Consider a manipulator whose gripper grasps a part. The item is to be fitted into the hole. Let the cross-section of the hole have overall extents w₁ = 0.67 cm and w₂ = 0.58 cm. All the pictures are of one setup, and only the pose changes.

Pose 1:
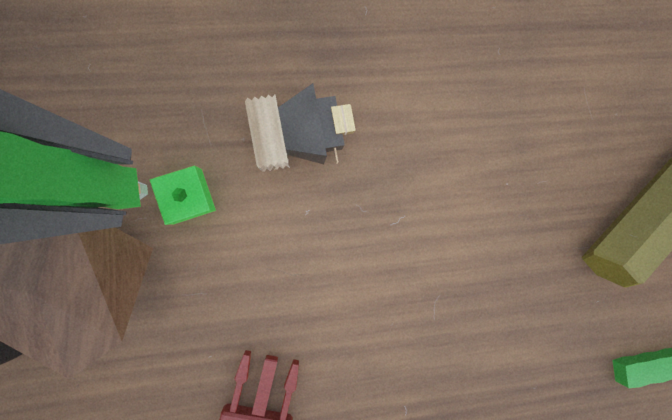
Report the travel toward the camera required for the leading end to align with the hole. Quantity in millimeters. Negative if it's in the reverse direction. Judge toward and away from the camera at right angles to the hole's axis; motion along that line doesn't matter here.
2.1
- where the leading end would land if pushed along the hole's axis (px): (174,196)
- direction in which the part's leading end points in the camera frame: [-0.08, 0.02, 1.00]

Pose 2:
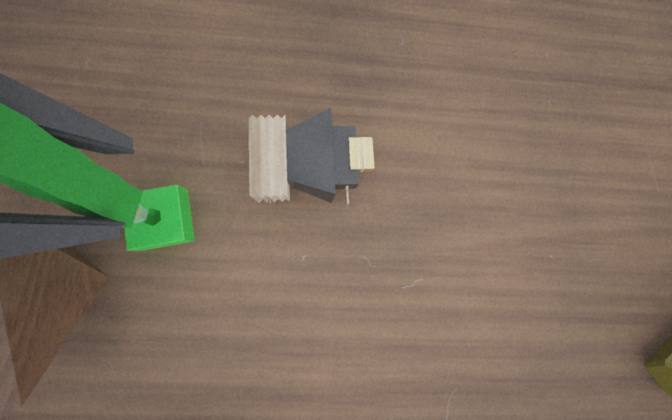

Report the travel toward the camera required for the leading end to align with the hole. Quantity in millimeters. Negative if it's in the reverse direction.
1.5
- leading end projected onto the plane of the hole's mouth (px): (147,216)
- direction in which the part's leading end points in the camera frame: [-0.03, 0.31, 0.95]

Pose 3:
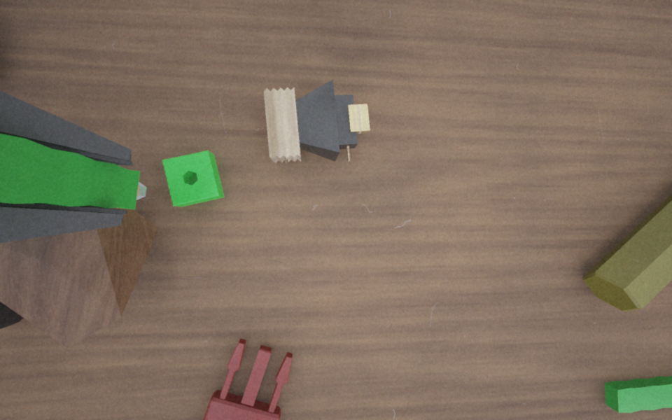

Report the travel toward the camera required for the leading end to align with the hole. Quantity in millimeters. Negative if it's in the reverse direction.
4.7
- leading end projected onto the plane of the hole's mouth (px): (173,196)
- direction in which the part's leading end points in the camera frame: [-0.11, 0.03, 0.99]

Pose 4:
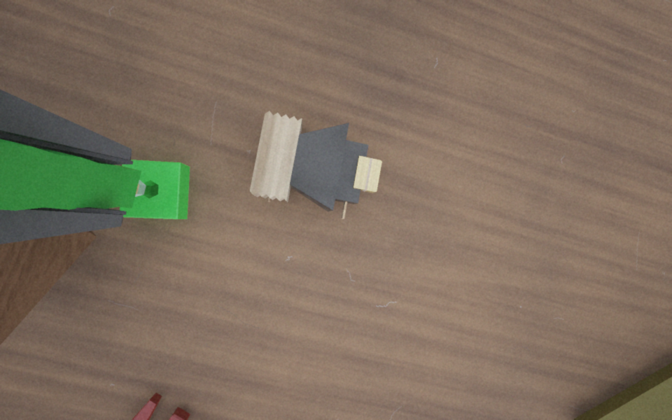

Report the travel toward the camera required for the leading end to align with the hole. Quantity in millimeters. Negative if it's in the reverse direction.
1.8
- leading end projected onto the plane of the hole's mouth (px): (144,189)
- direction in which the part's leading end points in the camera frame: [-0.12, -0.02, 0.99]

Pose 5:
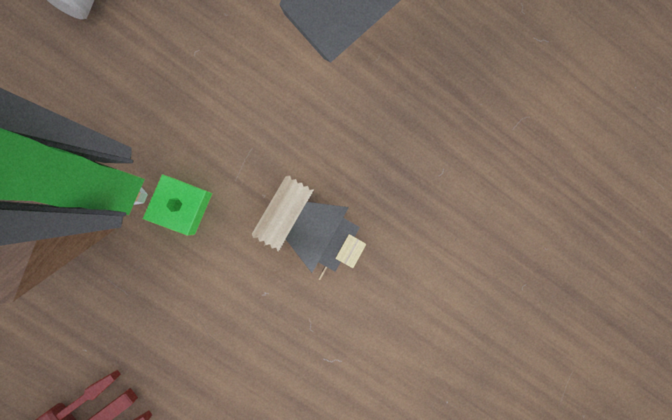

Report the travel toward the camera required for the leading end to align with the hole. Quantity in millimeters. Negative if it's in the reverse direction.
1.1
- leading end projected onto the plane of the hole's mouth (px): (172,201)
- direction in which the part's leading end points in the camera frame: [-0.09, 0.09, 0.99]

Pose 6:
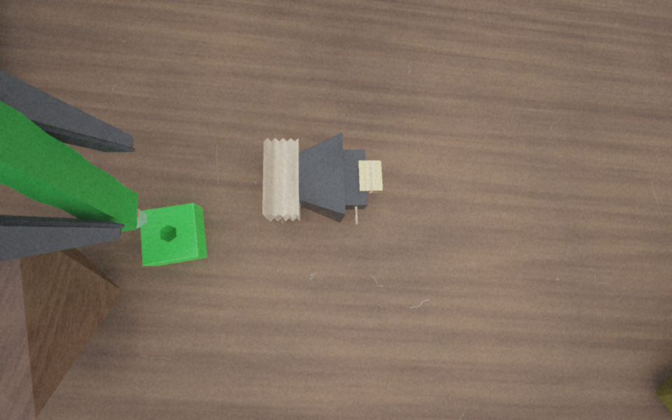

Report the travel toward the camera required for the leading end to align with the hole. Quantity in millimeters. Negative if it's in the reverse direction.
6.0
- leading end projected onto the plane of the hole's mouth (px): (154,224)
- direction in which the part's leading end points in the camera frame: [-0.03, 0.35, 0.93]

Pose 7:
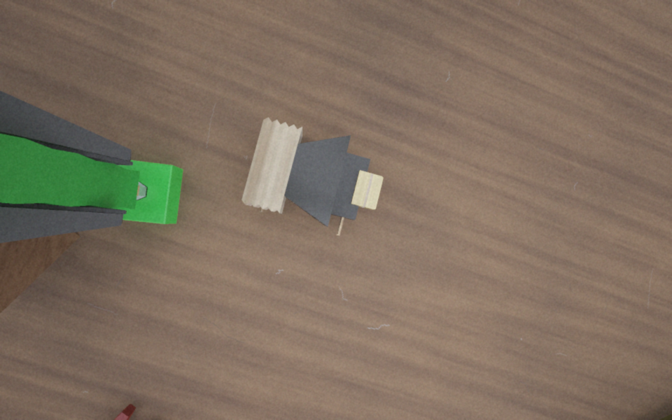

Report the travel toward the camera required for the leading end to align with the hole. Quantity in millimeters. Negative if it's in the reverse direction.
0.0
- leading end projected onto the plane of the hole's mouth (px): (138,191)
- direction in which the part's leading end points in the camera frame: [-0.11, 0.03, 0.99]

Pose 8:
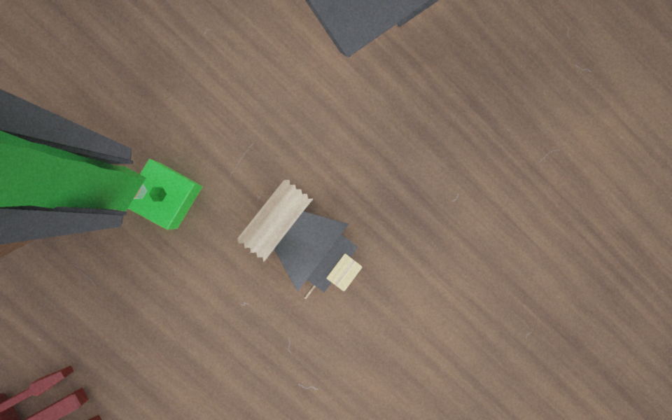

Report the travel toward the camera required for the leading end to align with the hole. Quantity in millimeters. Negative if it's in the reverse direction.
-0.1
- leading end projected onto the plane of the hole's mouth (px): (157,194)
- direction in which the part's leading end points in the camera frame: [-0.11, 0.03, 0.99]
